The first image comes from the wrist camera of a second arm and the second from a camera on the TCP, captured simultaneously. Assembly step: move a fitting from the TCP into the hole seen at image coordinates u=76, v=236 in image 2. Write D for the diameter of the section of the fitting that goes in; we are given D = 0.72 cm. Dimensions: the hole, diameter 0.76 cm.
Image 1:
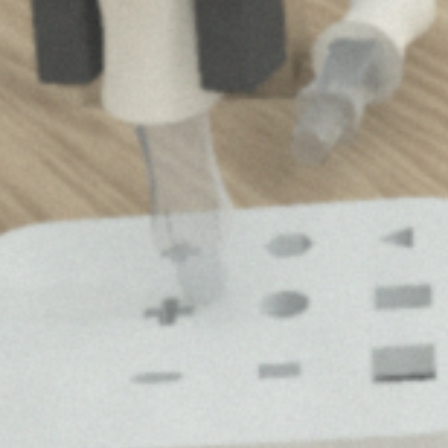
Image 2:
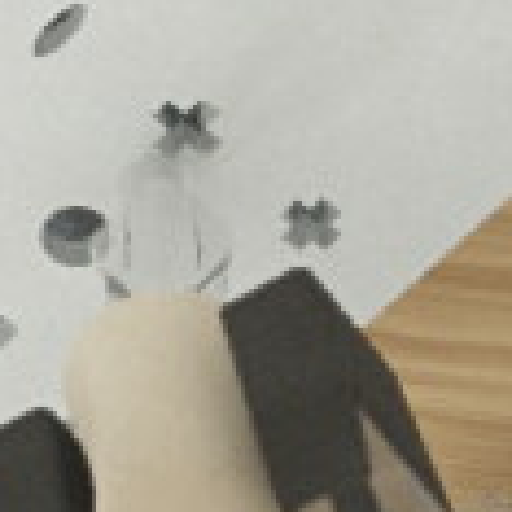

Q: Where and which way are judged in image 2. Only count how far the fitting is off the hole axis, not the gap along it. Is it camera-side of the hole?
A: Yes.

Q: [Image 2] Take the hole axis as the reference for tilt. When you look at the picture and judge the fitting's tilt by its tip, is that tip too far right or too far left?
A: The tip is too far right.

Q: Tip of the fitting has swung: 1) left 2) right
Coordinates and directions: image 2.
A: 2

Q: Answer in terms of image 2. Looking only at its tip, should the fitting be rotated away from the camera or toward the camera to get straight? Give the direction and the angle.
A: Toward the camera, 6.2°
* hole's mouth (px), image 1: (284, 304)
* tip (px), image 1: (205, 291)
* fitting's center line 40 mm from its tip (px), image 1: (160, 62)
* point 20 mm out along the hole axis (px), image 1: (269, 184)
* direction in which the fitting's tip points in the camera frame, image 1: [0.16, 0.87, 0.47]
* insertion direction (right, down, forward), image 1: [0.13, 0.92, 0.36]
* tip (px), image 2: (156, 184)
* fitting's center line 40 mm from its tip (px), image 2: (178, 422)
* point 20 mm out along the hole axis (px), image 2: (91, 362)
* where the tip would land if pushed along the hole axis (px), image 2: (153, 169)
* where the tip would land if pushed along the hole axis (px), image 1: (208, 306)
